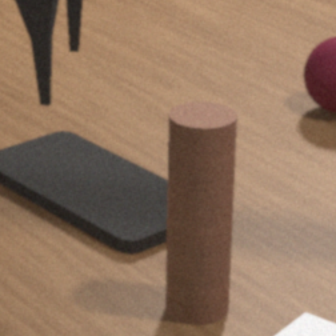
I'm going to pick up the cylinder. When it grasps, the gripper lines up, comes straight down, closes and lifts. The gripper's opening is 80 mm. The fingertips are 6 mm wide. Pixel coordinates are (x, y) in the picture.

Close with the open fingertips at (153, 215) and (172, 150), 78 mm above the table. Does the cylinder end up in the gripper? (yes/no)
no
